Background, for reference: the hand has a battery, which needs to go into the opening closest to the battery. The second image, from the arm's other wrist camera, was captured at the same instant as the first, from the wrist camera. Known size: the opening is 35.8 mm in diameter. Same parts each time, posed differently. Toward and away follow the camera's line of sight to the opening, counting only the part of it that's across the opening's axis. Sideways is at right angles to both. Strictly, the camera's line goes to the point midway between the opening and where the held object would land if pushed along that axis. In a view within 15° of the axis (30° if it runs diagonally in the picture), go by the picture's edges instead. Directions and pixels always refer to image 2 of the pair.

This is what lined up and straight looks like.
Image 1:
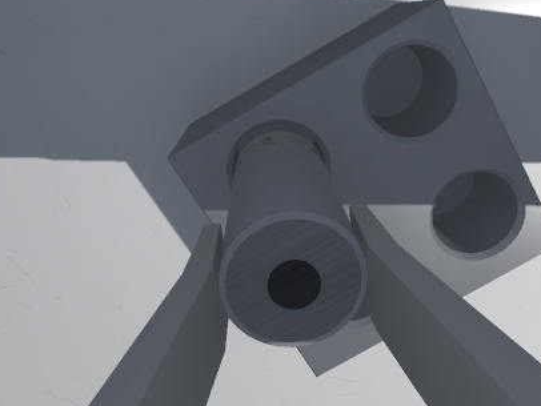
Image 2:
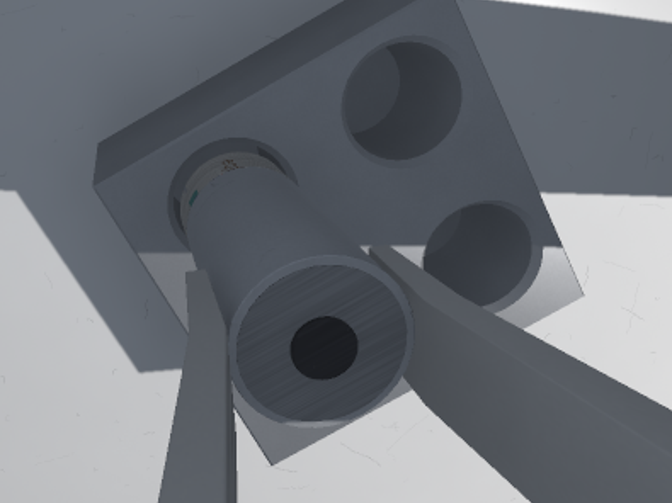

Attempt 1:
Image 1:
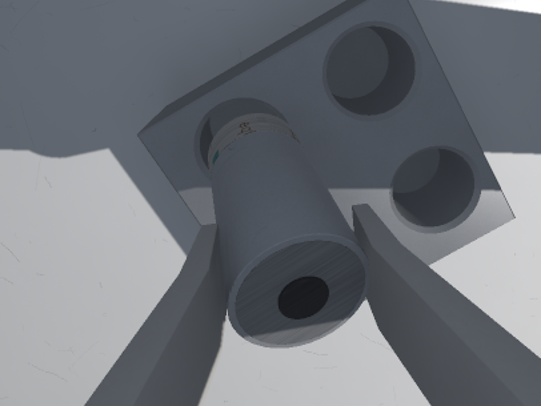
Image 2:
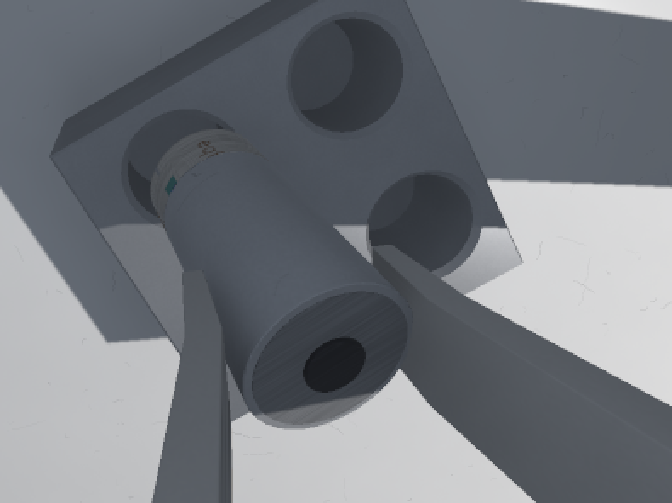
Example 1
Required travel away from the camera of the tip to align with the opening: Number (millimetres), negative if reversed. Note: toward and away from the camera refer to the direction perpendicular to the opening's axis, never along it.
0
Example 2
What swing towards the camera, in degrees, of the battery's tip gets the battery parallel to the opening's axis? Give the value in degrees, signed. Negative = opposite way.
-14
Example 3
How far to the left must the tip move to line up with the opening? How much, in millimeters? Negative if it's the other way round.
5

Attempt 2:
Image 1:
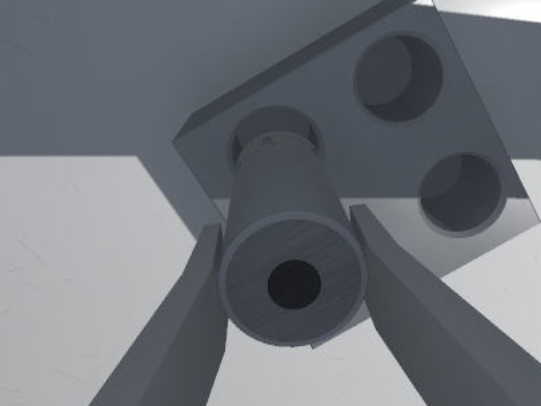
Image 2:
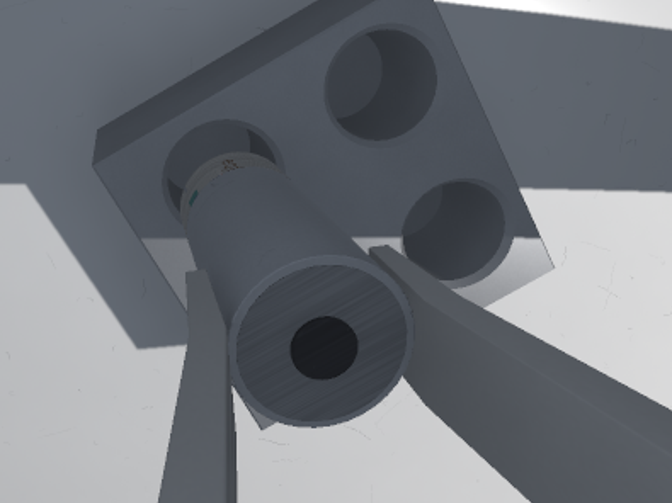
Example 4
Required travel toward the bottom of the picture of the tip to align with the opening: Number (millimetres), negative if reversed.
-3
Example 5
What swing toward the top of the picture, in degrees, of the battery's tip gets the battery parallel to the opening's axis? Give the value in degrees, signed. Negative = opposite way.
0
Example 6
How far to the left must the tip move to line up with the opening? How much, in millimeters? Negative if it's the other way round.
1
